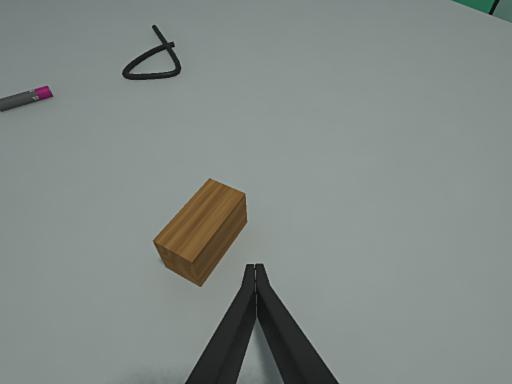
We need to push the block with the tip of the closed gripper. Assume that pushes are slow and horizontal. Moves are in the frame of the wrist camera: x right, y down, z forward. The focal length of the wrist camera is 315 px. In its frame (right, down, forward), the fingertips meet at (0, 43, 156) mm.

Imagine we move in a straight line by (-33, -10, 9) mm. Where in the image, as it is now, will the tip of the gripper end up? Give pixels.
(192, 255)

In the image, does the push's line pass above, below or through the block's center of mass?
Below it

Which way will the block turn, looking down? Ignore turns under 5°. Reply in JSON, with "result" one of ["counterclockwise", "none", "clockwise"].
{"result": "clockwise"}
